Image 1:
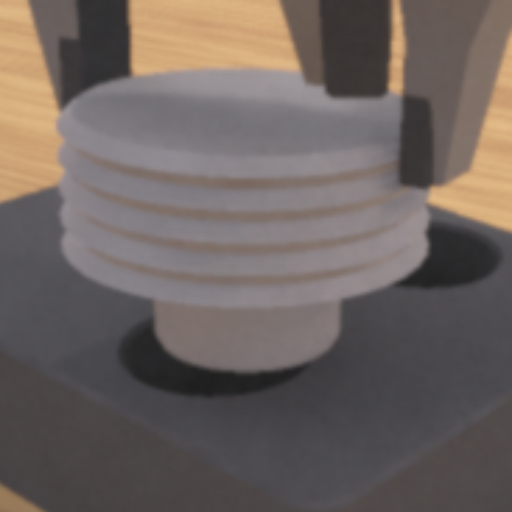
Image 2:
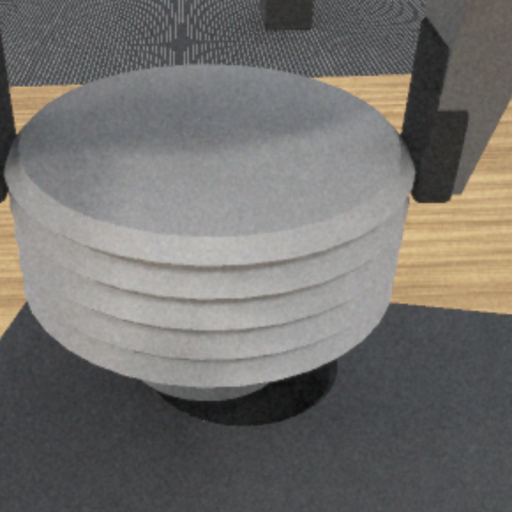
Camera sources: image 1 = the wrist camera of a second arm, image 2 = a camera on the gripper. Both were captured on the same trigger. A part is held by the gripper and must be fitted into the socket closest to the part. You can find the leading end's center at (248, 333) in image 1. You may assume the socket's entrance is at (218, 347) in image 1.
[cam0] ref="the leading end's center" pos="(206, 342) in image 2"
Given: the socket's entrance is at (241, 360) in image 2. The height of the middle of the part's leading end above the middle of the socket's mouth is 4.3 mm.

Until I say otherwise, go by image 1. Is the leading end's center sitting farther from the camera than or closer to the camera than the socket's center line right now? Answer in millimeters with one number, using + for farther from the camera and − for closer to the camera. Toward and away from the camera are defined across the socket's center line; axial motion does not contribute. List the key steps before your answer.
Image 1: leading end at (248, 333), socket at (218, 347)
Image 2: leading end at (206, 342), socket at (241, 360)
Let g be the gap along the axis, d the offset away from image 1's camera, and s the offset to the right in image 1
s ≈ 5.1 mm
In image 1 it looks 2.1 mm out along the axis: 0.88 g + 0.48 d - 0.01 s = 2.1
In image 2 it looks 3.2 mm out along the axis: 0.78 g - 0.5 d - 0.38 s = 3.2
Solving: g = 4.3 mm, d = -3.5 mm
=> -3.5
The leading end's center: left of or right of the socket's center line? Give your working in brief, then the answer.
Leading end at (248, 333), socket at (218, 347)
Gap along the axis ≈ 4.3 mm
Pushed straight in, it lands at (248, 356)
Its miss has a component of 30.4 px right
Scale that way ≈ 6.02 px/mm
Offset = 30.4 / 6.02 = 5.0 mm
=> Right
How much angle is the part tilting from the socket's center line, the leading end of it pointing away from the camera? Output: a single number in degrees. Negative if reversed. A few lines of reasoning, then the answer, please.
Leading end at (248, 333)
30 mm back along its center line: (248, 161)
If it were straight, that would be at (246, 165)
The difference has a component of 4.5 px farther from the camera
At about 2.25 px/mm, that's 4.5 / 2.25 = 2.0 mm
Its upper end leans asin(2.0 / 30) = 4° that way, so its leading end points closer to the camera
=> -4
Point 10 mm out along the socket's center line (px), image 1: (216, 294)
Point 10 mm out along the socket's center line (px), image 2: (242, 314)
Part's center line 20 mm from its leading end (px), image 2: (207, 245)
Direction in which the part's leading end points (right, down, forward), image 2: [0.00, 0.78, 0.62]
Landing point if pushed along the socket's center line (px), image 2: (207, 361)
